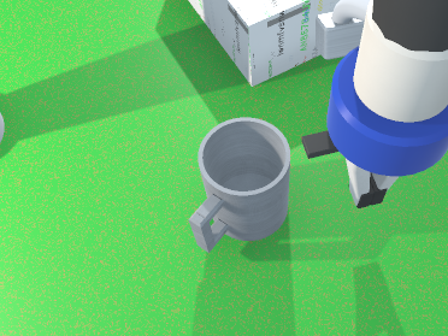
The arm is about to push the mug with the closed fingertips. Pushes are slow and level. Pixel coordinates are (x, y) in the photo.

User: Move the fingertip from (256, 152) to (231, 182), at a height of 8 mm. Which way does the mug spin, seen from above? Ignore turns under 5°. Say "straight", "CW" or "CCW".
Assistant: CCW
